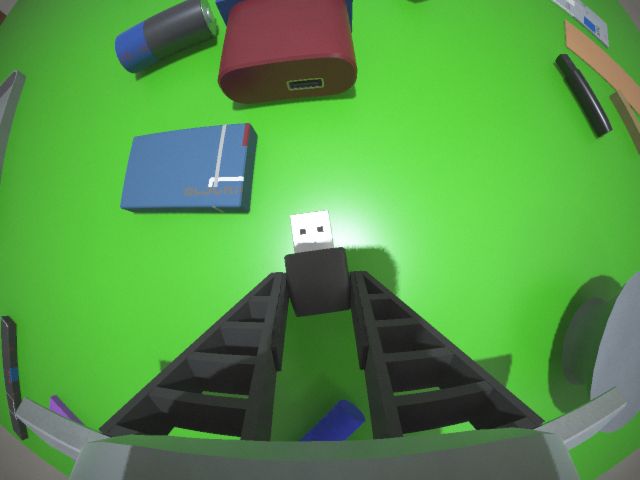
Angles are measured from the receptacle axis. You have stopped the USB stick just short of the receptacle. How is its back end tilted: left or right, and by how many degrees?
Right, 5°

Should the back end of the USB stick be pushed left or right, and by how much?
Left, 5°

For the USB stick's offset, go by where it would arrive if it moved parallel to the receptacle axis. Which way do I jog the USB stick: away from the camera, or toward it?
away

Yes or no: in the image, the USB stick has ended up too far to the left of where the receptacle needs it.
Yes
